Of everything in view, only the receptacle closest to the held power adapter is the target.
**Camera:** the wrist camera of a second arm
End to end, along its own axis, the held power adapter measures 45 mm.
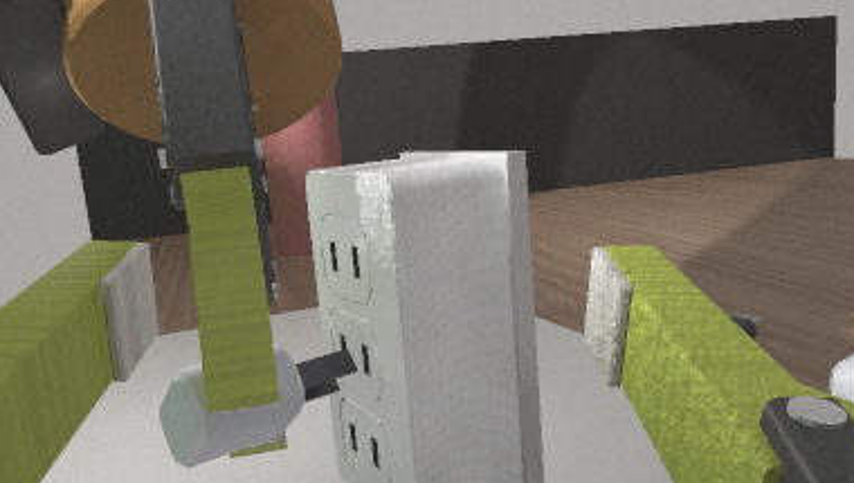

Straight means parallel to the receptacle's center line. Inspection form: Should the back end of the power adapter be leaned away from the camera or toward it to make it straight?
The back end should be leaned 6° away from the camera.
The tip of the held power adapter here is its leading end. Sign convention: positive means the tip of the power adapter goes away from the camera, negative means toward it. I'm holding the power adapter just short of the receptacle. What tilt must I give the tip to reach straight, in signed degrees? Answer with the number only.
-6
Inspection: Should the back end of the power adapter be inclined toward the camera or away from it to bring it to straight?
The back end should be inclined 6° away from the camera.
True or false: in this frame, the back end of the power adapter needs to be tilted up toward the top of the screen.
True
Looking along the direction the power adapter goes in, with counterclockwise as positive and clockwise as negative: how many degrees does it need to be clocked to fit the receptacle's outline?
-37°
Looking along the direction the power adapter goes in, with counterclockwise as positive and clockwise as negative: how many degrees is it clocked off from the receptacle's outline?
37°
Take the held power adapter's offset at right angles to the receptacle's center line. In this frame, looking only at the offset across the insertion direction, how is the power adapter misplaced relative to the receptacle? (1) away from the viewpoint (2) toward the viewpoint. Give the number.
1
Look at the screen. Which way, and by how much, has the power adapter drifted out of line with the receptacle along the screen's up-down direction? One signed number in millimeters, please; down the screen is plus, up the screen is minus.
+3 mm
